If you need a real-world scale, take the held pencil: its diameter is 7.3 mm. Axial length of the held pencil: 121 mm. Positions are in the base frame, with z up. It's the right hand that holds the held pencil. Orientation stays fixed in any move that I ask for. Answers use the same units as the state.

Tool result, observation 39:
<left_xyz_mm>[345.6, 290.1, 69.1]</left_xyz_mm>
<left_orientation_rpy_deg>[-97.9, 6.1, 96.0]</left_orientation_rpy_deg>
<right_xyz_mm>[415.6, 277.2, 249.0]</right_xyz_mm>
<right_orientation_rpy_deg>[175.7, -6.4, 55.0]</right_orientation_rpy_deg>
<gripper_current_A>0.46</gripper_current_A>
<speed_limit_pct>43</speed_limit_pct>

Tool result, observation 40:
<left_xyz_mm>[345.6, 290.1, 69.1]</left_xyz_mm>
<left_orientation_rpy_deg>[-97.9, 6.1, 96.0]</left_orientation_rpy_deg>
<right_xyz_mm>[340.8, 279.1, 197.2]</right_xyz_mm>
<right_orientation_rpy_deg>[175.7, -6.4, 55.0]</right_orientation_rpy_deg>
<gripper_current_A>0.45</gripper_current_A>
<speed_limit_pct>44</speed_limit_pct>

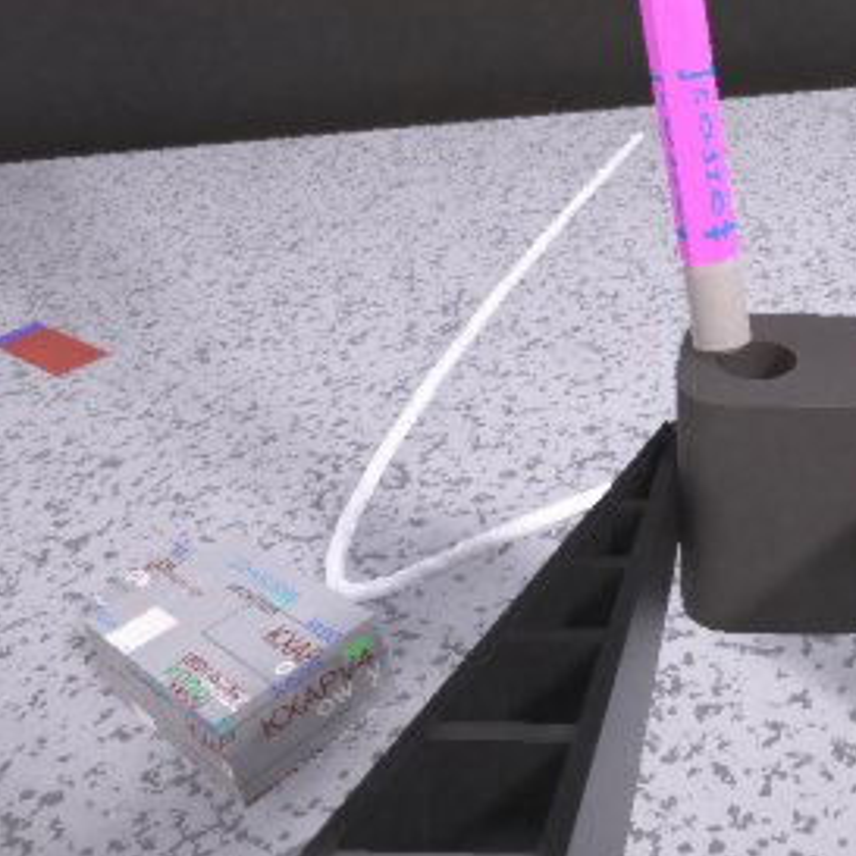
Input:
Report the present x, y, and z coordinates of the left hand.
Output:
[345.6, 290.1, 69.1]
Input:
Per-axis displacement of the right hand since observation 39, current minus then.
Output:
[-74.8, 1.9, -51.8]
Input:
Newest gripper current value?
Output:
0.45 A
